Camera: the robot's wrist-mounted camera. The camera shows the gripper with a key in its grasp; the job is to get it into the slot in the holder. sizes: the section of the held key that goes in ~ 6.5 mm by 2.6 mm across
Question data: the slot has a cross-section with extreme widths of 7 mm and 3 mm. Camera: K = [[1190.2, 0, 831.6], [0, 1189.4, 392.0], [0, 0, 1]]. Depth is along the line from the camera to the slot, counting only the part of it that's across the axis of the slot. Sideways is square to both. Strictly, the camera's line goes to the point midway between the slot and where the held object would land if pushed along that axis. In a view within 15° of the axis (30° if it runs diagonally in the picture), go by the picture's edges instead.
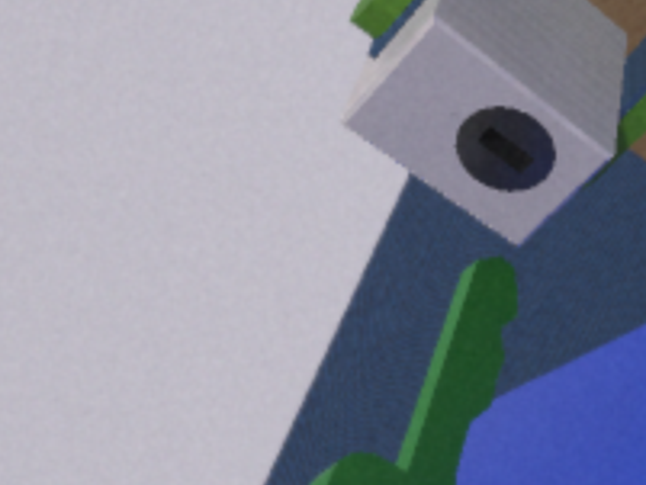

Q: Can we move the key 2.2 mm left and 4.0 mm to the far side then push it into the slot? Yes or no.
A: No. Tilt the key's rear end 3° right, pivoting on its tip. Twist it 3° counterclockwise, as seen from its rear end. Then make that move, and slide it straight in.
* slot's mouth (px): (506, 150)
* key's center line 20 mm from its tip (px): (460, 393)
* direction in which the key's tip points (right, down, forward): [-0.02, -0.68, 0.73]
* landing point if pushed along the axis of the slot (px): (529, 128)
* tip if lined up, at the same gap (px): (472, 291)
